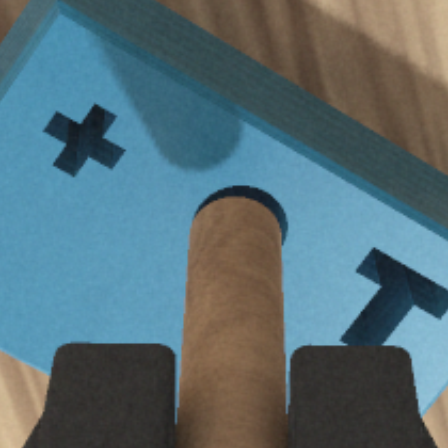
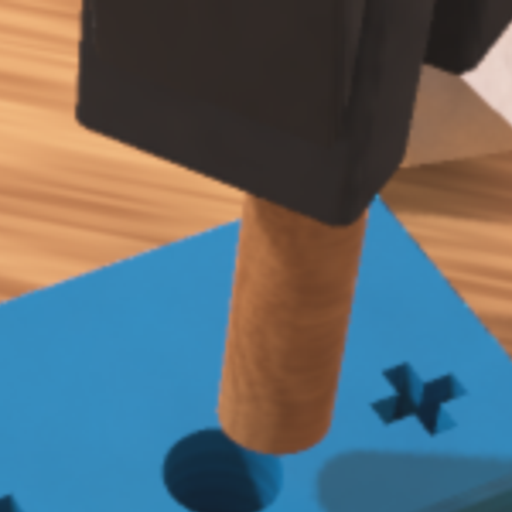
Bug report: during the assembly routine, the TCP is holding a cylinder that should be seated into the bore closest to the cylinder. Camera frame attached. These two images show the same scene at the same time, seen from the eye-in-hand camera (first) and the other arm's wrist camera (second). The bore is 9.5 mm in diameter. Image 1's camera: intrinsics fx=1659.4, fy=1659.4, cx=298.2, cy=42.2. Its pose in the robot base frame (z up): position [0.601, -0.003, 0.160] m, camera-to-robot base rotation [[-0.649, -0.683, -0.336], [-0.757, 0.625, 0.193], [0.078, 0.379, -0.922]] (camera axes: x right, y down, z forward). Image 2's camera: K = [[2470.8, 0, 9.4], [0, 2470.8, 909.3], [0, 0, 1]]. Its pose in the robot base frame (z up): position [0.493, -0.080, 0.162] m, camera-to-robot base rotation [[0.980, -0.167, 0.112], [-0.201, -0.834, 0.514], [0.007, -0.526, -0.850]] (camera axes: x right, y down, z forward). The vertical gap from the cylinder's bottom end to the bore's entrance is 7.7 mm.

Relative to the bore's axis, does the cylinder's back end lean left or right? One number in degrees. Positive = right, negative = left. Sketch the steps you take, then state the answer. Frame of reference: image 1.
Tip at (235, 237)
30 mm back along its center line: (232, 431)
If it were straight, that would be at (252, 427)
The difference has a component of 20.2 px left
At about 13.0 px/mm, that's 20.2 / 13.0 = 1.6 mm
Its back end leans asin(1.6 / 30) = 3° that way, so its tip points right
Final answer: -3
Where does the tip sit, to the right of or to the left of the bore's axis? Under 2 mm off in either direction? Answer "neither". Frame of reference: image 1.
neither
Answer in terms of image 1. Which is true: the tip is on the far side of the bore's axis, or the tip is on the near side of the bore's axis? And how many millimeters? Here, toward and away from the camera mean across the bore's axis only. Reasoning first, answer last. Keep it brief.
Image 1: tip at (235, 237), bore at (239, 228)
Image 2: tip at (274, 413), bore at (223, 473)
Let g be the gap along the axis, d the offset away from image 1's camera, and s the offset to the right in image 1
s ≈ -0.5 mm
In image 1 it looks 0.8 mm out along the axis: 0.48 g + 0.88 d = 0.8
In image 2 it looks 4.8 mm out along the axis: 0.67 g + 0.22 d - 0.71 s = 4.8
Solving: g = 7.7 mm, d = -3.3 mm
Final answer: 3.3 mm to the near side
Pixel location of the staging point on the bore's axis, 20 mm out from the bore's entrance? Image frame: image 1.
(250, 338)
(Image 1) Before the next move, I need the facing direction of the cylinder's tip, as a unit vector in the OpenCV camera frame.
[-0.03, -0.39, 0.92]
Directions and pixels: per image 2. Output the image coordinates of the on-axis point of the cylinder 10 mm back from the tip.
(289, 312)
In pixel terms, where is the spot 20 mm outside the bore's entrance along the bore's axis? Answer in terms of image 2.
(245, 283)
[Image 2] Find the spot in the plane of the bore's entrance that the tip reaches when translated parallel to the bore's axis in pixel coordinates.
(264, 482)
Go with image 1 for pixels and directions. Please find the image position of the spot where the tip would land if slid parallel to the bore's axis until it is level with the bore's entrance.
(231, 199)
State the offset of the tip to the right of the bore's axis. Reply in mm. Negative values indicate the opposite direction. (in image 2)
+3.3
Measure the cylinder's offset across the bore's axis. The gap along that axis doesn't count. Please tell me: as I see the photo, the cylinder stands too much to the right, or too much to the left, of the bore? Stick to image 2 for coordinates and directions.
Too much to the right
